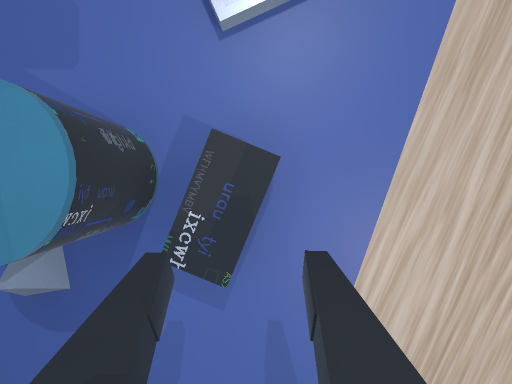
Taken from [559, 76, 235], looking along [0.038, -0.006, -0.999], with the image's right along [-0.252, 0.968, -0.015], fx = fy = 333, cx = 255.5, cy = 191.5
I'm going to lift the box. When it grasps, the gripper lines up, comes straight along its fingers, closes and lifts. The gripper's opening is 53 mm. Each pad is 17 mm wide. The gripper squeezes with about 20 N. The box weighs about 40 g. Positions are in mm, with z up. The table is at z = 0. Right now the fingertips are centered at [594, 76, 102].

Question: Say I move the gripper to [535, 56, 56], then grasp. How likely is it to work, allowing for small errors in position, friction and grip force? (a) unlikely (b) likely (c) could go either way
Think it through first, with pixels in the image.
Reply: Open fingertips: [186, 127] and [285, 125]
Their height above the table: 56 mm
Way in: clear.
Between the pads: nothing. They close 4 mm short of it.
Answer: a
